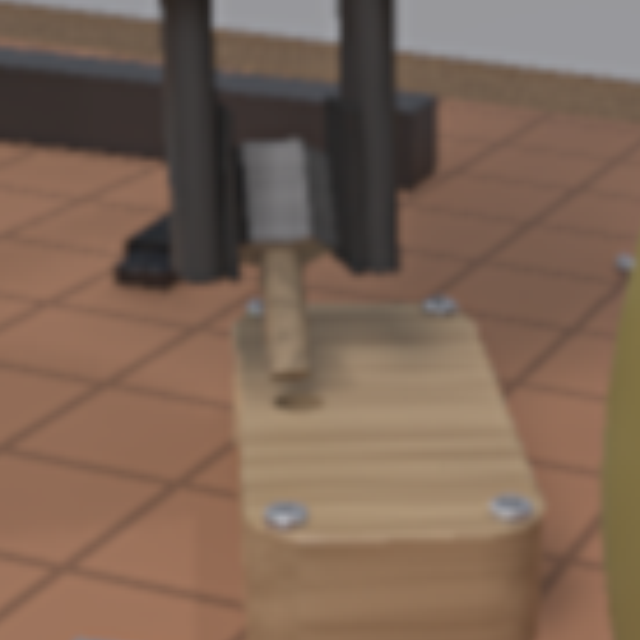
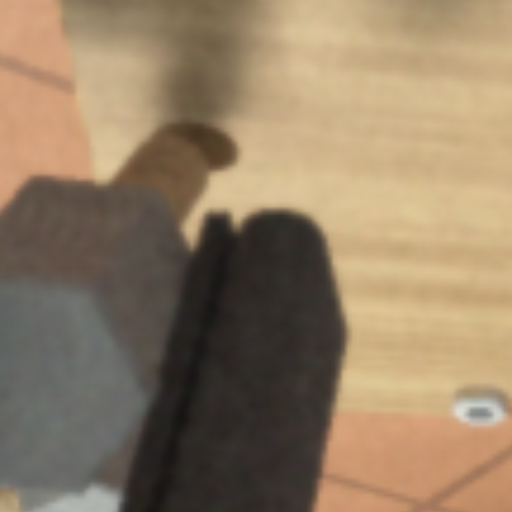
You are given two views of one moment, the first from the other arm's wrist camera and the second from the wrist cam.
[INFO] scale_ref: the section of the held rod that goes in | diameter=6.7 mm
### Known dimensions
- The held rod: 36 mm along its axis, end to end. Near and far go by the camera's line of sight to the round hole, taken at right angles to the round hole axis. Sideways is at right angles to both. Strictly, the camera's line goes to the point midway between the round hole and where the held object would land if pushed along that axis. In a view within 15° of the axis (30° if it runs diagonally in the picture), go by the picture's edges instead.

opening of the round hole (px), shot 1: x=298, y=402
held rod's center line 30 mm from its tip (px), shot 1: x=274, y=190
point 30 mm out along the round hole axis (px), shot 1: x=297, y=217
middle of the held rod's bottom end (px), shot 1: x=290, y=375
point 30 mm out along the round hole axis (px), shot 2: x=112, y=479
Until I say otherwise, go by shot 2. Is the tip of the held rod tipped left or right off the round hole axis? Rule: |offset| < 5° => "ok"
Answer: right
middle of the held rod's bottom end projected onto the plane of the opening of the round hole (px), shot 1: x=290, y=398
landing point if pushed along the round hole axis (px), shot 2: x=178, y=134
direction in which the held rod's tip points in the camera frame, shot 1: [0.11, 0.98, -0.15]
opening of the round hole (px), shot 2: x=194, y=147
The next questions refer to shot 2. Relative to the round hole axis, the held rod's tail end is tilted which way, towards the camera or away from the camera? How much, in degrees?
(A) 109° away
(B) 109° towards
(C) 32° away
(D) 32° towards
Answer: D
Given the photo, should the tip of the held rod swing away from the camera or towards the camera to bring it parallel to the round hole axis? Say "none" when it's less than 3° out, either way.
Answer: towards
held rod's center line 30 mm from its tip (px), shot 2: x=44, y=345
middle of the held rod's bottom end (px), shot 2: x=169, y=172
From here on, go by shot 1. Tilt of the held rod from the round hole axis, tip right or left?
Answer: right
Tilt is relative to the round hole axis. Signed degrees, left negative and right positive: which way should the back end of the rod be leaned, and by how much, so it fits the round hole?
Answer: +4°
